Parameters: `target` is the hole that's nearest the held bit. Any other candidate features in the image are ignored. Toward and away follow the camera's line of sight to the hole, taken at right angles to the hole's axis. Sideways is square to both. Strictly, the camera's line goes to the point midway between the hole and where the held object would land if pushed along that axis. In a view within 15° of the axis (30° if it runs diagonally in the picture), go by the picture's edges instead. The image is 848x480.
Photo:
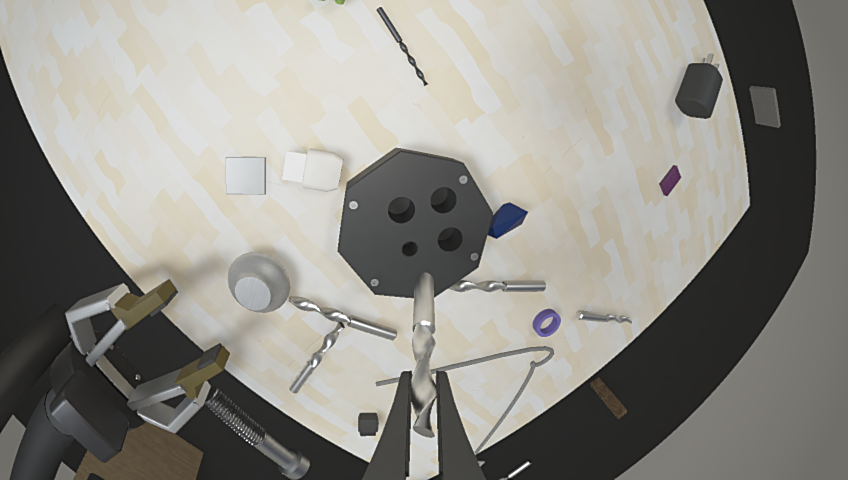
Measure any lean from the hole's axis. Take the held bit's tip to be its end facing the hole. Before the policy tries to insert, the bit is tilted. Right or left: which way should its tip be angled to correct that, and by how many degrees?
Left, 13 degrees
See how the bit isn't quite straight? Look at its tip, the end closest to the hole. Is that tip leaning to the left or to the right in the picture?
Right
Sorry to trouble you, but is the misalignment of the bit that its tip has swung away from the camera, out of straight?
No
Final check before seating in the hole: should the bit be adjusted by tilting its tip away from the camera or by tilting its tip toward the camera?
It should be adjusted by tilting its tip 2° away from the camera.
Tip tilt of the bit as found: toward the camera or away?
As found, the tip is tilted 2° toward the camera.
